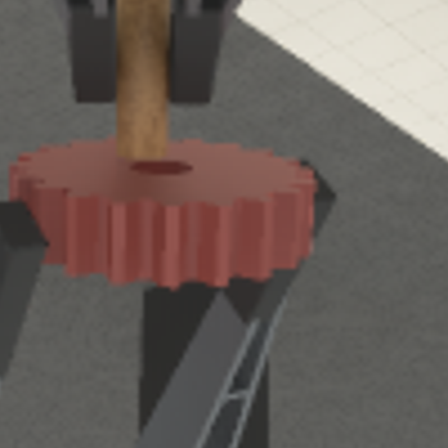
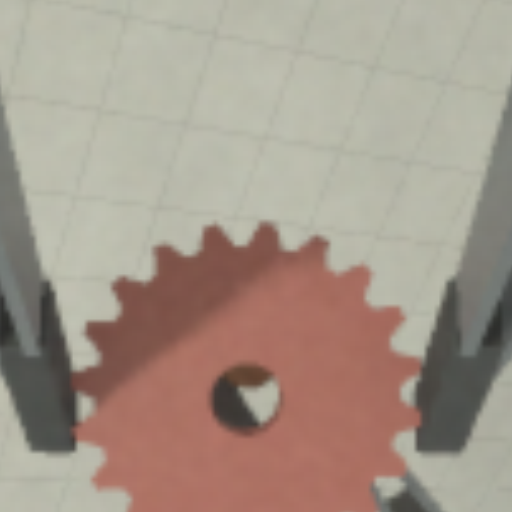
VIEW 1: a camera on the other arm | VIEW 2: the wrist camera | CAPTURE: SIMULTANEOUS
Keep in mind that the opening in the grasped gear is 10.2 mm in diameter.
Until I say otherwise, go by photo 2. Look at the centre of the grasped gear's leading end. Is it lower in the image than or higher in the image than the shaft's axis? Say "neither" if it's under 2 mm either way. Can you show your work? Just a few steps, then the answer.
Leading end at (244, 394), shaft at (249, 361)
Gap along the axis ≈ 1.4 mm
Pushed straight on, it lands at (244, 394)
Its miss has a component of 32.6 px down in the image
Scale that way ≈ 6.65 px/mm
Offset = 32.6 / 6.65 = 4.9 mm
Answer: Lower

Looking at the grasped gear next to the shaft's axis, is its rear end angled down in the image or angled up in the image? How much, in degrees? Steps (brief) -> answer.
Leading end at (244, 394)
10 mm back along its center line: (246, 398)
If it were straight, that would be at (244, 398)
The difference has a component of 0.1 px up in the image
At about 7.03 px/mm, that's 0.1 / 7.03 = 0.0 mm
Its rear end leans asin(0.0 / 10) = 0° that way
Answer: 0°

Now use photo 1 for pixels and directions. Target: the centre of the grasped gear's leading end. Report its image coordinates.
(161, 167)

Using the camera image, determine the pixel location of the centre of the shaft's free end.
(141, 153)

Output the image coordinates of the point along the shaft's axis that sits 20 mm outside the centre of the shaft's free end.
(139, 268)

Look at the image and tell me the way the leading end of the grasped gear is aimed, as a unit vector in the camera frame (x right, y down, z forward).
[0.02, -0.97, -0.24]

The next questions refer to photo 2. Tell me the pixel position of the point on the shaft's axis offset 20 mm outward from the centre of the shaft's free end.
(251, 366)

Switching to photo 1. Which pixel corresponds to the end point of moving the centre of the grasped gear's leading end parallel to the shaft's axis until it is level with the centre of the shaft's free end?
(161, 159)
